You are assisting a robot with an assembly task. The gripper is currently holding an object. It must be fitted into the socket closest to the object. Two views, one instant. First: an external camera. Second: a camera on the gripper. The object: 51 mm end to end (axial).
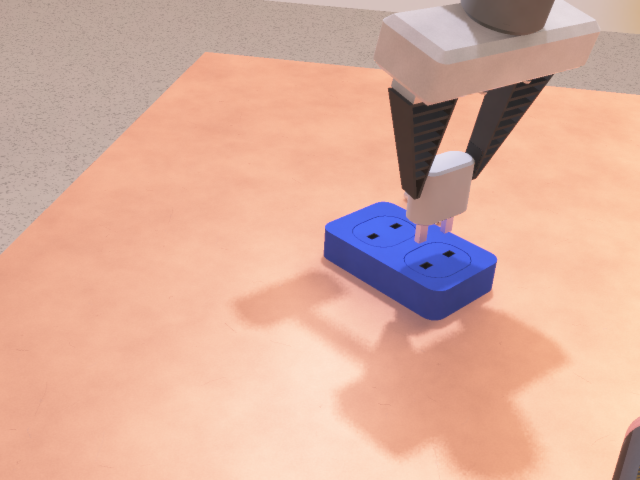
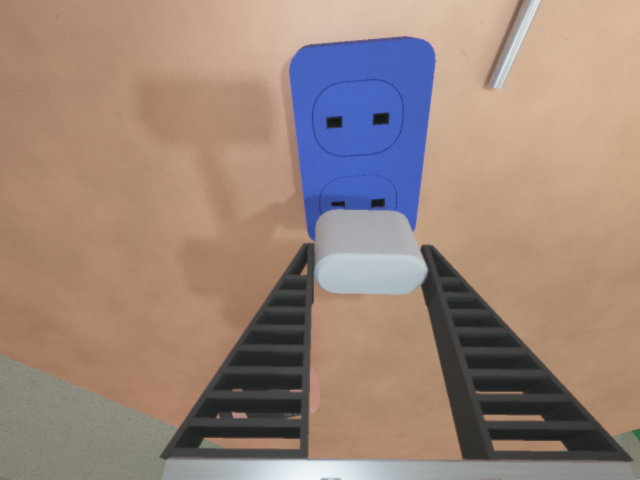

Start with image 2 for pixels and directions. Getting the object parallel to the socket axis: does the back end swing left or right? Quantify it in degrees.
0°
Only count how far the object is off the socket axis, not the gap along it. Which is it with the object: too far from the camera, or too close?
Too close to the camera, 5.2 mm.
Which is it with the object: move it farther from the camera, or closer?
Move it farther from the camera, 5.2 mm.
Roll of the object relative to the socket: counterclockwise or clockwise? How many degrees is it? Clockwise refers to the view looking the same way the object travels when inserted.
5° clockwise
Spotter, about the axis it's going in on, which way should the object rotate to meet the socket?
Counterclockwise
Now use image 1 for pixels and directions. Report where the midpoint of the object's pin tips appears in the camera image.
[433, 236]
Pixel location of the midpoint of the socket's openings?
[437, 259]
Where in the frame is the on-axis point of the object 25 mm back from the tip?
[438, 200]
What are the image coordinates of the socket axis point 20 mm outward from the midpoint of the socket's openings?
[441, 231]
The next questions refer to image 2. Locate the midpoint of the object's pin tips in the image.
[358, 209]
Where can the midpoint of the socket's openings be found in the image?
[357, 204]
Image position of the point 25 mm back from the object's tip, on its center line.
[363, 238]
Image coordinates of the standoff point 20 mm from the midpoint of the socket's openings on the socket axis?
[361, 223]
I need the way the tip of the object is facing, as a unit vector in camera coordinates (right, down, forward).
[0.01, -0.58, 0.81]
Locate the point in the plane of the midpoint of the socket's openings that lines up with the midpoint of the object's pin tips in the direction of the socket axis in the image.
[356, 196]
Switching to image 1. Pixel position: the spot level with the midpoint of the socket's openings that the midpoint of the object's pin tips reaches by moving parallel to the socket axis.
[430, 256]
